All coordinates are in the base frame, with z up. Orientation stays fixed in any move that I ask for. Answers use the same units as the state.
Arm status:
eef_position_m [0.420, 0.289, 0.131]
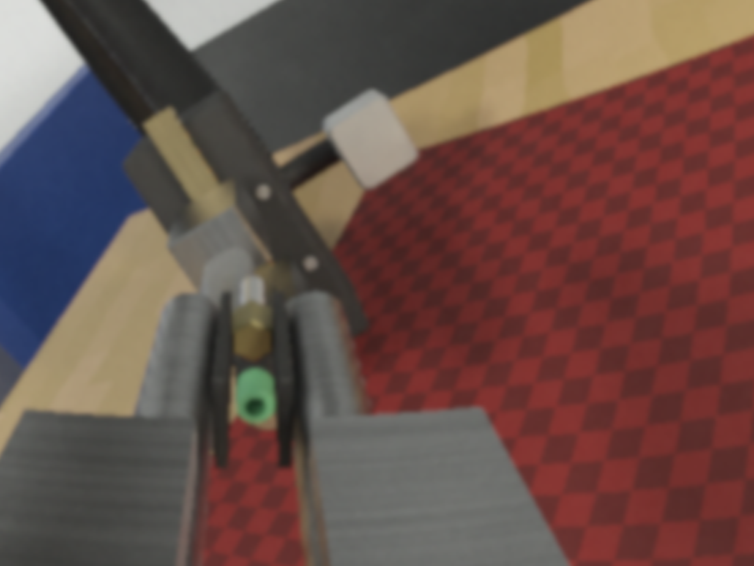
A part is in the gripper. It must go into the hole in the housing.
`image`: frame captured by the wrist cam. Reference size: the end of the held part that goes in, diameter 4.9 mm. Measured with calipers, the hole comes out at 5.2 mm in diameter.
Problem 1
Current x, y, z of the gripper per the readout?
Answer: [0.420, 0.289, 0.131]
